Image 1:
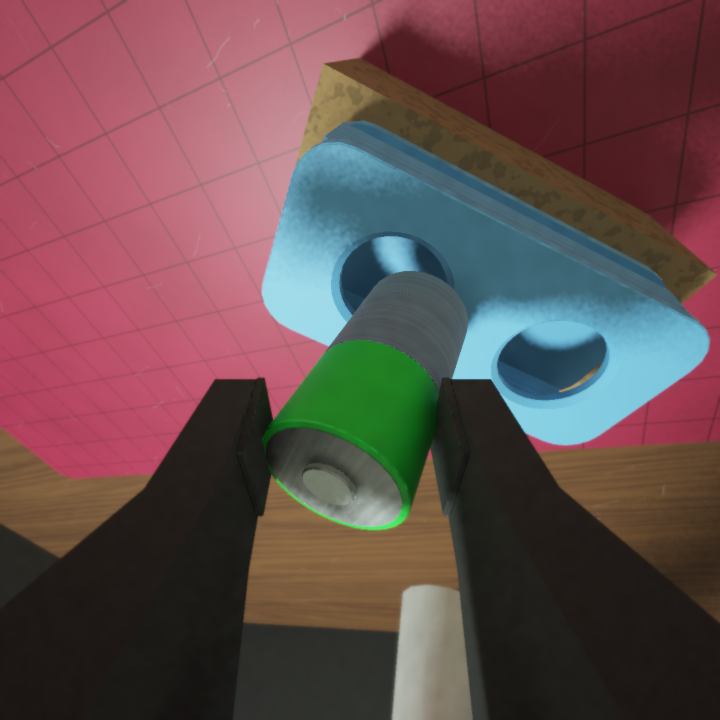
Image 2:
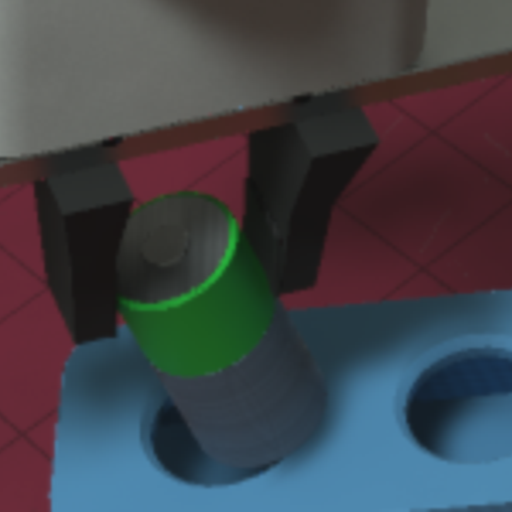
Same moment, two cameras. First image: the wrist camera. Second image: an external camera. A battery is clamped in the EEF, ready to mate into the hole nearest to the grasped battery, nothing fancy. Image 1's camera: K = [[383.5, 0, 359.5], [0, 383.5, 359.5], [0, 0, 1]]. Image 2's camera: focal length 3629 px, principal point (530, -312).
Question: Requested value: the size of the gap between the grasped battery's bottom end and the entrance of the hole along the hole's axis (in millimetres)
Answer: 4
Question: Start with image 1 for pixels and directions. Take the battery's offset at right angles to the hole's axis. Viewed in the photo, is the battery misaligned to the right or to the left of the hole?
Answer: Right
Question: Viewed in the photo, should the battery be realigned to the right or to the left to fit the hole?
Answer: Left
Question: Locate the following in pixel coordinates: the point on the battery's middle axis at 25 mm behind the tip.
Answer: (382, 381)
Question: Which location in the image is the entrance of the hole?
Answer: (391, 292)
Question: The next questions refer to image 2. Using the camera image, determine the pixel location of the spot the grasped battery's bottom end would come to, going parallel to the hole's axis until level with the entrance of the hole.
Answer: (264, 423)
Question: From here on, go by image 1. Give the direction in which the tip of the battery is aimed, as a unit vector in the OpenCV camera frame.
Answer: [0.37, -0.59, 0.72]
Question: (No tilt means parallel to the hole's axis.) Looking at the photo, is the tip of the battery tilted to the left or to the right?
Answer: To the right.
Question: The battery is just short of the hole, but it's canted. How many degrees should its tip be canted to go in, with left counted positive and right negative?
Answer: +11°
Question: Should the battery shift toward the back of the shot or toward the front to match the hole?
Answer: Toward the front
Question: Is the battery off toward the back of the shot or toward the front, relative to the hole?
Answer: Toward the back
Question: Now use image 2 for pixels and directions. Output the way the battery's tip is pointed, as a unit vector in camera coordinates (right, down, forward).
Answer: [0.29, 0.70, 0.65]
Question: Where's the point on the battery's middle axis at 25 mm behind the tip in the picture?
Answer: (215, 331)
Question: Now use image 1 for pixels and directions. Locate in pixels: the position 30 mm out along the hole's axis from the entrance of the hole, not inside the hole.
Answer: (373, 368)
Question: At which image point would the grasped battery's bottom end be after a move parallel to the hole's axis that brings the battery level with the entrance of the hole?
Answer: (416, 310)
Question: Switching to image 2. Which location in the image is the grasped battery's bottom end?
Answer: (261, 409)
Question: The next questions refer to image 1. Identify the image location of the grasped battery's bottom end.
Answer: (415, 318)
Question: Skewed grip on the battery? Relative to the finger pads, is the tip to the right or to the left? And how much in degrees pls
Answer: 22° right
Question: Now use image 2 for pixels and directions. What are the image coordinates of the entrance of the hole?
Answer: (222, 420)
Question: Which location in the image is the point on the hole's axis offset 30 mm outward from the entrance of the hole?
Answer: (196, 312)
